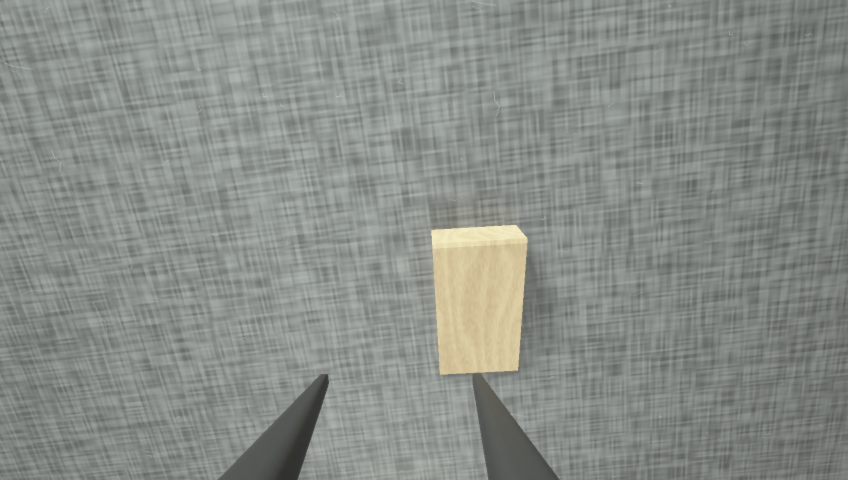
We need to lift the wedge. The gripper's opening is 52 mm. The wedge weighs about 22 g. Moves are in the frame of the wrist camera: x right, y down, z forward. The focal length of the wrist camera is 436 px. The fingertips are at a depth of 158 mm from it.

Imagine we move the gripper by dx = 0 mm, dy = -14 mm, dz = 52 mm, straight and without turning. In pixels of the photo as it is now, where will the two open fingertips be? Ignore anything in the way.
(352, 315) and (460, 314)

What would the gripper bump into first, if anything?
The wedge
